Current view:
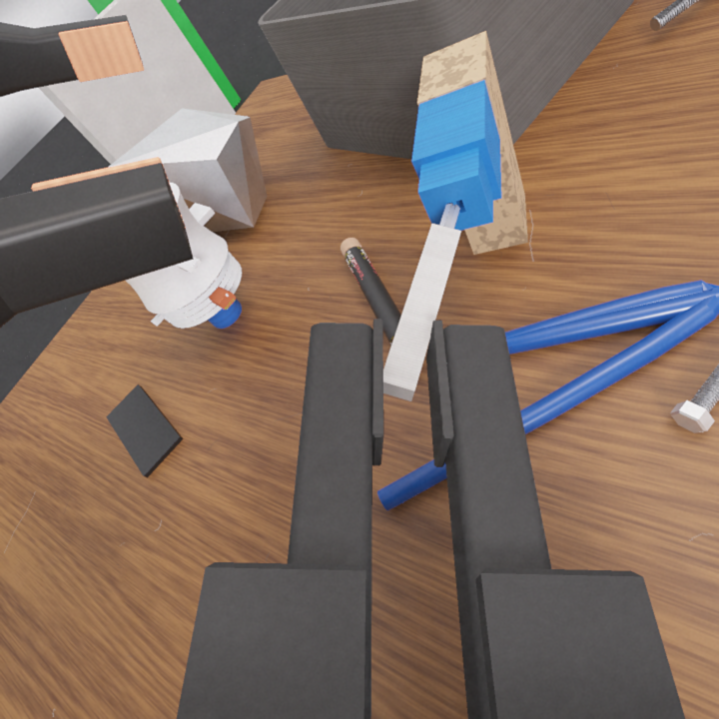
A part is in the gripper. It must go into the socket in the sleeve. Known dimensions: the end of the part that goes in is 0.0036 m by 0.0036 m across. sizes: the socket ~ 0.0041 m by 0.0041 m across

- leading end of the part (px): [453, 206]
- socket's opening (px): [456, 207]
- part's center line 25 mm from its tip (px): [431, 277]
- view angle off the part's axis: 43°
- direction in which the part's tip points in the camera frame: [0.30, -0.83, 0.46]
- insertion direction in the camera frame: [0.14, -0.83, 0.54]
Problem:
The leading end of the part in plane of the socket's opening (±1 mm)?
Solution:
yes
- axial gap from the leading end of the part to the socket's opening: 0.3 mm
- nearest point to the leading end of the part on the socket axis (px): [456, 208]
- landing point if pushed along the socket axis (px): [453, 205]
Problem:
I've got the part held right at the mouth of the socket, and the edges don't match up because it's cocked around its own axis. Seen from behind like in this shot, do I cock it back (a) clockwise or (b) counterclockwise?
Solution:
b
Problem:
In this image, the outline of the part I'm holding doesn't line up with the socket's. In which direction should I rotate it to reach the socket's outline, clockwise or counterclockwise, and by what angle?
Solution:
Counterclockwise, 28°.
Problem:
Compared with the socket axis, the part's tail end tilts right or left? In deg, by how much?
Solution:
10° left
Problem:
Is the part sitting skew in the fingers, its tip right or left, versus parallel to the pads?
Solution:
right
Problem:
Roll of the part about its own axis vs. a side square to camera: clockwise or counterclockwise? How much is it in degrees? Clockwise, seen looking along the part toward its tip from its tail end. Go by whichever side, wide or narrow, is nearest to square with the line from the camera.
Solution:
2° counterclockwise
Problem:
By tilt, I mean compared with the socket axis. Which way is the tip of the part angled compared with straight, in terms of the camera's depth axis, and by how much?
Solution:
Toward the camera, 3°
